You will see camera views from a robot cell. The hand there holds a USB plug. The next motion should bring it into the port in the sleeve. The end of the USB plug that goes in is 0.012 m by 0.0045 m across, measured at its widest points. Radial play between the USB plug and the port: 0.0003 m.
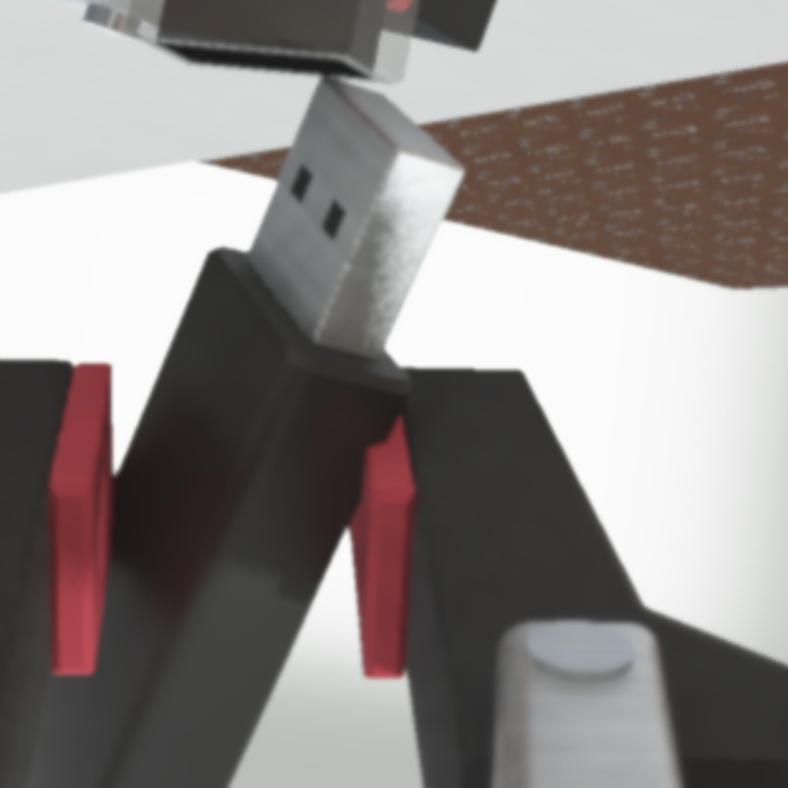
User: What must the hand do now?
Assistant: Swing the USB plug's tail end 12 degrees right and 22 degrees toward the camera, pivoting on its leading end. Turn it 36 degrees clockwise, as seen from its tail end. Move the USB plug 7.8 mm left and 8.1 mm away from the camera. Then slide it straight in.

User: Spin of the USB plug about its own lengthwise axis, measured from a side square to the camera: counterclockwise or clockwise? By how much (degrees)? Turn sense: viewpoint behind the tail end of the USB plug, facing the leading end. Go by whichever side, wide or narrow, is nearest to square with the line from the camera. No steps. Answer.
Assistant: Clockwise, 29 degrees

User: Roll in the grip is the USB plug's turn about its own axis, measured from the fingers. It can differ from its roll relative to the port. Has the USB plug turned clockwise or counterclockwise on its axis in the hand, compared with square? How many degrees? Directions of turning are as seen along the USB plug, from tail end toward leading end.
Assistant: Clockwise, 20 degrees
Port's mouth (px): [263, 60]
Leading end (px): [391, 119]
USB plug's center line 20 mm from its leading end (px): [257, 429]
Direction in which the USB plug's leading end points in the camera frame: [0.38, -0.86, -0.33]
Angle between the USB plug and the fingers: 90 degrees
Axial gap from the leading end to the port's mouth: 3.4 mm
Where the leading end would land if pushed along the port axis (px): [402, 60]
